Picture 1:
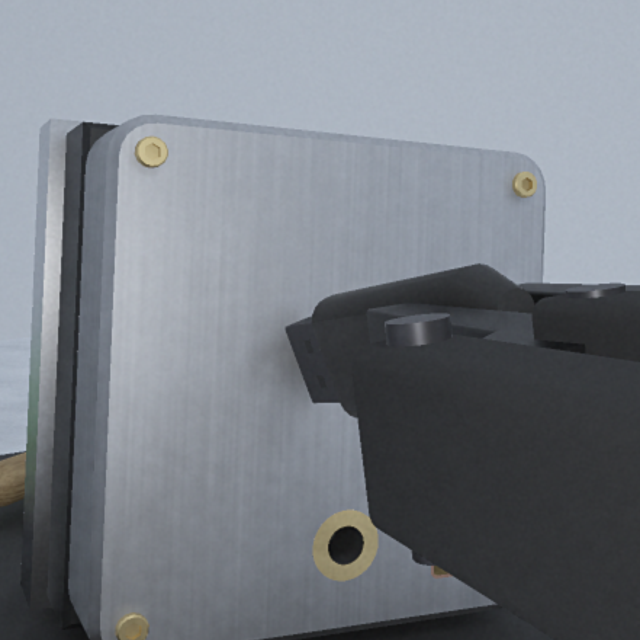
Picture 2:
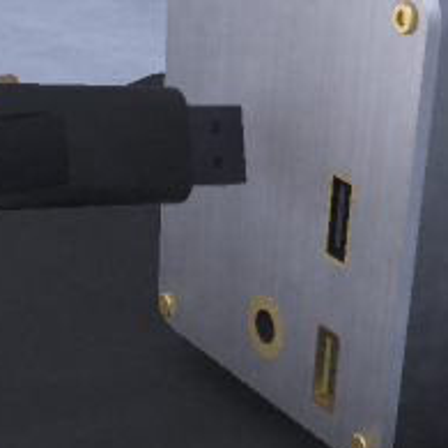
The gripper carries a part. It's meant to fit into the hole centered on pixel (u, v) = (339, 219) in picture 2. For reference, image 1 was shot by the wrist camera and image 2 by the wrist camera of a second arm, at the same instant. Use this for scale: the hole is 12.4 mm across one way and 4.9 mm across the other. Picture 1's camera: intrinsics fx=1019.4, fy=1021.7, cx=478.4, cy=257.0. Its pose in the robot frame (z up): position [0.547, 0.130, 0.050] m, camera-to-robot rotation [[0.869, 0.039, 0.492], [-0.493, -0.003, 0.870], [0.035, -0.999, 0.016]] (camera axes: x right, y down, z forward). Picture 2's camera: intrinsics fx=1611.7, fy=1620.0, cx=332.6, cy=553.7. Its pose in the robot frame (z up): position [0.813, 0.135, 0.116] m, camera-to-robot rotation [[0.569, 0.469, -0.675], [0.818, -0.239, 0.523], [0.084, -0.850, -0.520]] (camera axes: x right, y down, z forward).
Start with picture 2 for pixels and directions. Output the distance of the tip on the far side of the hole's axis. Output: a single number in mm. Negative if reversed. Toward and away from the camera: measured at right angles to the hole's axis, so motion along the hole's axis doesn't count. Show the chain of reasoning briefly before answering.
Picture 2: tip at (236, 145), hole at (339, 219)
Picture 1: tip at (310, 360), hole at (454, 380)
Let g be the gap along the axis, d the offset away from picture 2's camera, and s the offset downward in picture 2
s ≈ -13.2 mm
In picture 2 it looks 14.4 mm out along the axis: 0.83 g + 0.56 d + 0.02 s = 14.4
In picture 1 it looks -21.3 mm out along the axis: 0.48 g - 0.72 d + 0.5 s = -21.3
Solving: g = 2.7 mm, d = 22.2 mm
Answer: 22.2
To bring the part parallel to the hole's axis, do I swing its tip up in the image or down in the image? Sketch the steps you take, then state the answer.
Tip at (236, 145)
20 mm back along its center line: (133, 146)
If it were straight, that would be at (125, 159)
The difference has a component of 11.7 px up in the image
At about 6.82 px/mm, that's 11.7 / 6.82 = 1.7 mm
Its rear end leans asin(1.7 / 20) = 5° that way, so its tip points down in the image
Answer: Up
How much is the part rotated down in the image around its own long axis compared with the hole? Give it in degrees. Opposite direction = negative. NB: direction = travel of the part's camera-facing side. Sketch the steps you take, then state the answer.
Across its tip, its midline runs from (233, 106) to (239, 184)
Matched to the hole, that would run from (242, 107) to (230, 182)
So it's rolled about 21° up in the image
Answer: -21
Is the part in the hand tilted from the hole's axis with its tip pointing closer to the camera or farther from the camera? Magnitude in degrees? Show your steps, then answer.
Tip at (236, 145)
20 mm back along its center line: (133, 146)
If it were straight, that would be at (125, 159)
The difference has a component of 8.9 px closer to the camera
At about 3.05 px/mm, that's 8.9 / 3.05 = 2.9 mm
Its rear end leans asin(2.9 / 20) = 8° that way, so its tip points farther from the camera
Answer: Farther, 8 degrees
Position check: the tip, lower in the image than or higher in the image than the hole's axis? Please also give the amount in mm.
Higher, 13.2 mm
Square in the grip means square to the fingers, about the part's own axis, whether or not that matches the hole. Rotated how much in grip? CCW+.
+12°
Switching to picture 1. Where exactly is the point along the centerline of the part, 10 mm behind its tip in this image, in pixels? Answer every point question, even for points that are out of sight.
(342, 356)
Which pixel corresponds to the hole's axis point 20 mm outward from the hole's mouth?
(520, 395)
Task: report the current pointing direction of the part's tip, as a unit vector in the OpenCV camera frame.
[-0.58, 0.13, 0.81]
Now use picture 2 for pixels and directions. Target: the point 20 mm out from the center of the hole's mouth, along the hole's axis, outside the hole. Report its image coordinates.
(226, 238)
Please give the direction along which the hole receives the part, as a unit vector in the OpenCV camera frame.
[0.82, -0.24, 0.52]
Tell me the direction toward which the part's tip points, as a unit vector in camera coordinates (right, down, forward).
[0.74, -0.17, 0.65]
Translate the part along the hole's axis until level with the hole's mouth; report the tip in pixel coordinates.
(250, 143)
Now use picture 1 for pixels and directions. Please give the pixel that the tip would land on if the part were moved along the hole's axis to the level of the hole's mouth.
(304, 358)
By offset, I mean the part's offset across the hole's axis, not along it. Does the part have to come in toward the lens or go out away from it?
out
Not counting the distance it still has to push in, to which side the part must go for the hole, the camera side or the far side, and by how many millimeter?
To the far side, 25.7 mm.
